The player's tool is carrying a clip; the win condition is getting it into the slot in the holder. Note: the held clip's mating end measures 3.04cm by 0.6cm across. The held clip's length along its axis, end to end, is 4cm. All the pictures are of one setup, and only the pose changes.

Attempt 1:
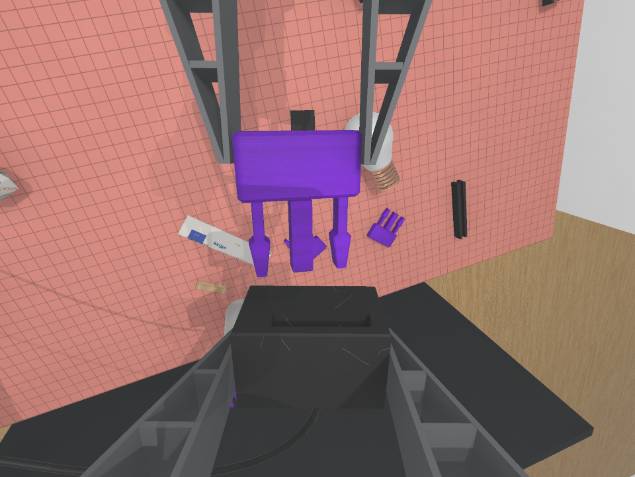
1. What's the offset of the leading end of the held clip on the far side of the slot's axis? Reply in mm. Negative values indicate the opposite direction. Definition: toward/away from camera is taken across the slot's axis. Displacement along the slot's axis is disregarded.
+3
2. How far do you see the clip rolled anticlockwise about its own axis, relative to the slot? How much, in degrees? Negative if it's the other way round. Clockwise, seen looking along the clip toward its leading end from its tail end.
+13.3
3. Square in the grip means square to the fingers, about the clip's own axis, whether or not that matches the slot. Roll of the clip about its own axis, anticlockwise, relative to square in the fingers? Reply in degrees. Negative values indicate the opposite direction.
+13.8
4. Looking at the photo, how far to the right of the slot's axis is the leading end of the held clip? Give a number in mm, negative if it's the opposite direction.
-6

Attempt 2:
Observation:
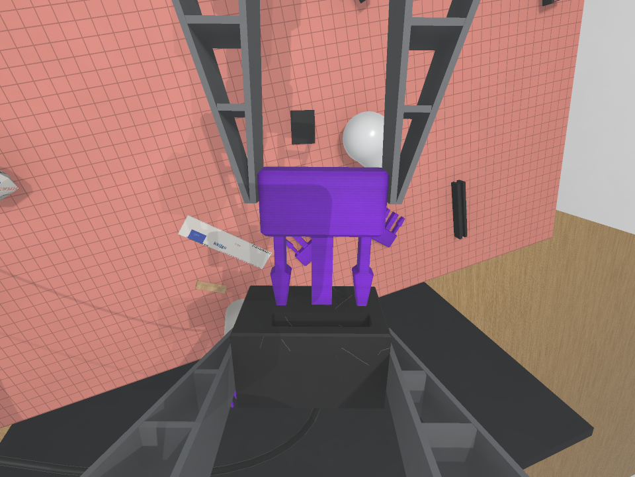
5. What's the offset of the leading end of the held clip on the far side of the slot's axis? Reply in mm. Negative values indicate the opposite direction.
0
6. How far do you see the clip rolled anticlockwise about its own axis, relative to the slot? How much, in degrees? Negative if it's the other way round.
0.0
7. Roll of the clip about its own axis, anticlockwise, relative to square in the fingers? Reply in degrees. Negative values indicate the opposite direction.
0.0
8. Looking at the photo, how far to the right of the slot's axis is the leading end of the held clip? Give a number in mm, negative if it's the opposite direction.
0

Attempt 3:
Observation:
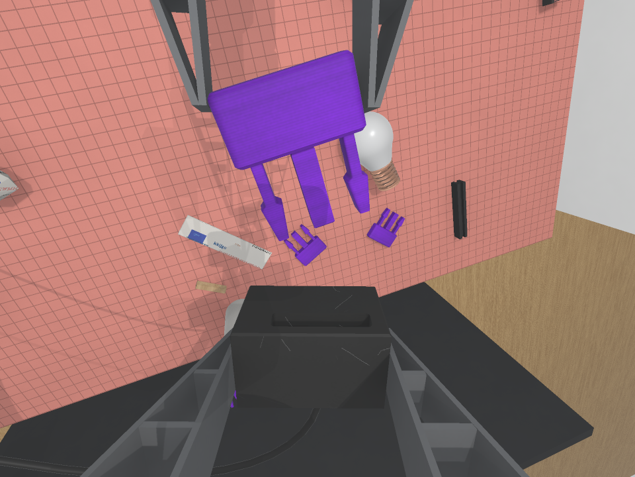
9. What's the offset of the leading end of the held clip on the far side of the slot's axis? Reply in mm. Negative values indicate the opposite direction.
+3
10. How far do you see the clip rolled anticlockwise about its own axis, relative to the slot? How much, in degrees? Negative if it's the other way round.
+10.4
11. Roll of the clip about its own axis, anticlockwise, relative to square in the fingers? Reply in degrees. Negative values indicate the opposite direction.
+1.1
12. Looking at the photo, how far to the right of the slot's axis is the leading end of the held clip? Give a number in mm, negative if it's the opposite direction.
0

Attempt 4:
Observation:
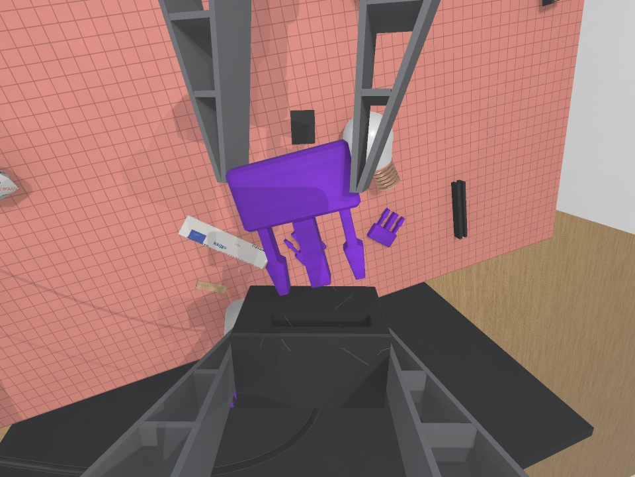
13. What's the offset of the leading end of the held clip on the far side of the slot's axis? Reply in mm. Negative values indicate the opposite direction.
+3
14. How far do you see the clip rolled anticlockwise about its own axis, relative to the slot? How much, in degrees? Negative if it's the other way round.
-2.5
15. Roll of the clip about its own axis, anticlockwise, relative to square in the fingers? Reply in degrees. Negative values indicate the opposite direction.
+14.8
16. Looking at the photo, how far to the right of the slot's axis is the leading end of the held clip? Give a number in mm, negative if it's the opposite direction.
0

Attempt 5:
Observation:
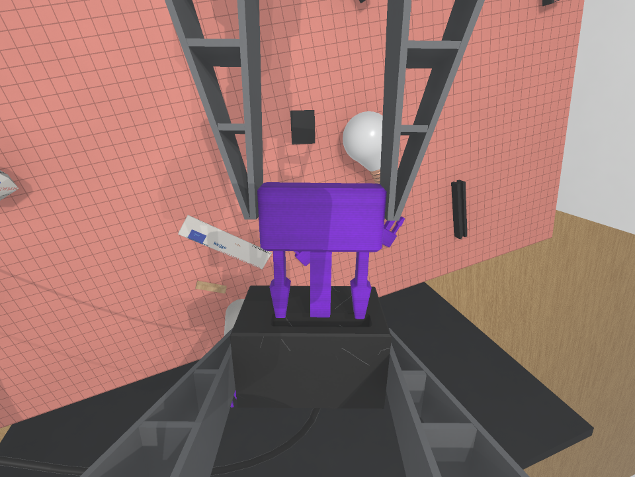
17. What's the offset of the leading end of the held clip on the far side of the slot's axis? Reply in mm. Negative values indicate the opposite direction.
0
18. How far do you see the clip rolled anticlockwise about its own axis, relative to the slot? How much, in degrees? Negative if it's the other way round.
0.0
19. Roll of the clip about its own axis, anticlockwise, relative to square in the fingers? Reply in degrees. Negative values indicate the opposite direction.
0.0
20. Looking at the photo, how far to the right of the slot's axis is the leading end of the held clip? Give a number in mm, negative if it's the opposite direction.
0

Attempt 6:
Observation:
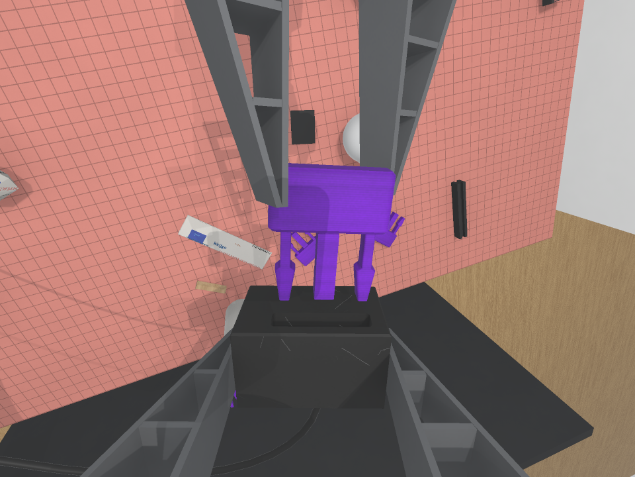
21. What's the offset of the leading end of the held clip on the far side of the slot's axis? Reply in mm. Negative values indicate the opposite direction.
+2
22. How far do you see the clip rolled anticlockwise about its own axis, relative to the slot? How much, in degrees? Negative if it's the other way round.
+4.5
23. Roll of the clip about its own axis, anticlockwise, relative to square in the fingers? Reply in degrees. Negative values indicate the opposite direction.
-27.8
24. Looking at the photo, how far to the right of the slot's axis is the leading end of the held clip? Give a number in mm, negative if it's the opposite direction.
0

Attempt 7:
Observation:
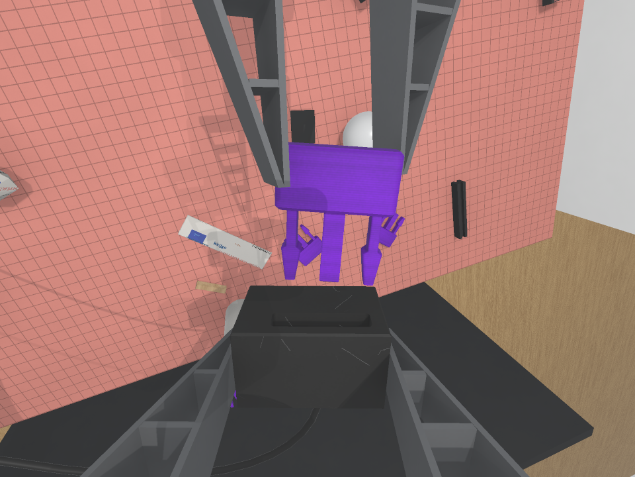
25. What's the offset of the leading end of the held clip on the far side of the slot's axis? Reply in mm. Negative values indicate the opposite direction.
+4
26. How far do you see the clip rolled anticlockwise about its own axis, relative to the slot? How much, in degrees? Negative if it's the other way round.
-1.9
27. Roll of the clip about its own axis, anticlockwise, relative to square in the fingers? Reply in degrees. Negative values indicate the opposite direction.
-27.1
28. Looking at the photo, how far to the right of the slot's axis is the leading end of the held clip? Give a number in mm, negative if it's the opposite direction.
+2

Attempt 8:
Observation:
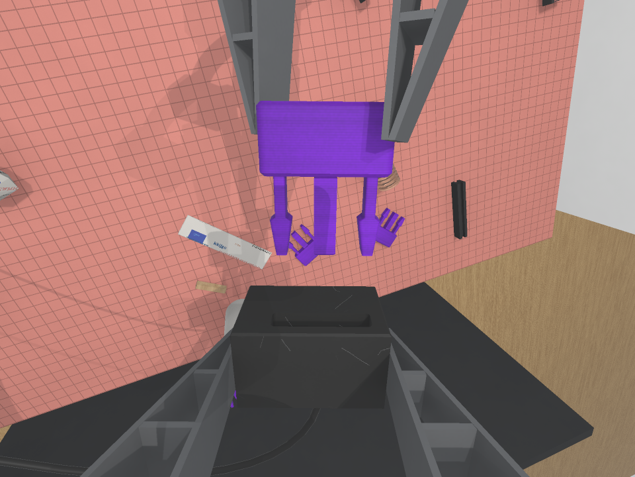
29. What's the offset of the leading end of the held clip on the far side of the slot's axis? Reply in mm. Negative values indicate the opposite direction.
0
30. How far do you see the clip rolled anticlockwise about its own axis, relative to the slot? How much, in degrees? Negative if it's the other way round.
0.0
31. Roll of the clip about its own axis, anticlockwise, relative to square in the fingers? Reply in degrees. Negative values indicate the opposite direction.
+27.7
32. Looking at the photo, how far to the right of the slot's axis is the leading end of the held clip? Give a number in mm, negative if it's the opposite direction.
+1
